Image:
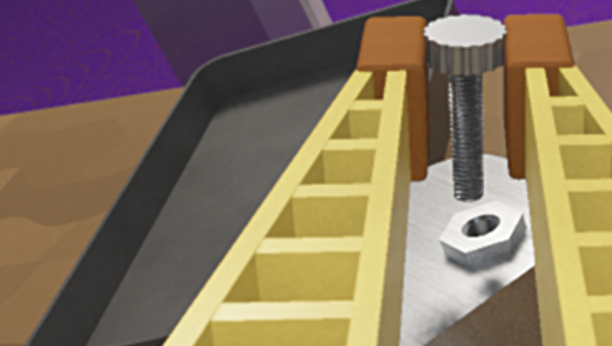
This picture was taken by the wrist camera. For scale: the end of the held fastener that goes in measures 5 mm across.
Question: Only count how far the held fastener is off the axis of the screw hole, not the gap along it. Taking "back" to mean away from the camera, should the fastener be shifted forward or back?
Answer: back
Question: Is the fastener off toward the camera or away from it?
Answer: toward
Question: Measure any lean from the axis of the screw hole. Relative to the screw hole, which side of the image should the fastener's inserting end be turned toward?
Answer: Right
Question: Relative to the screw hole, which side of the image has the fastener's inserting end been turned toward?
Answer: Left
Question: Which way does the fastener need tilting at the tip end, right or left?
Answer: Right
